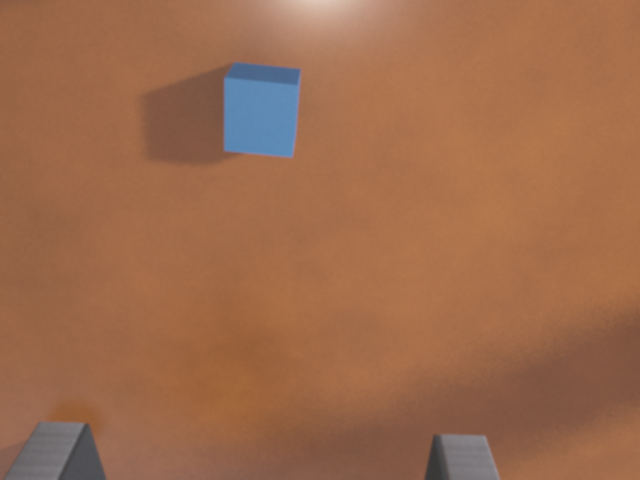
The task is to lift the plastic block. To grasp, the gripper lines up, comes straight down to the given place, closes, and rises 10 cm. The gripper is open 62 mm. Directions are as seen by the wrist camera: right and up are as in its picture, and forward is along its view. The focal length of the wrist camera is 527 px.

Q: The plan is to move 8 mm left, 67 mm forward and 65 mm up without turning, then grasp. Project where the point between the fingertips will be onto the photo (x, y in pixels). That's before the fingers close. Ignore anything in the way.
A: [261, 168]

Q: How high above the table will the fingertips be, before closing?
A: 31 mm

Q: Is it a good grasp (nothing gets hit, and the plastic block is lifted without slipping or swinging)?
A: No
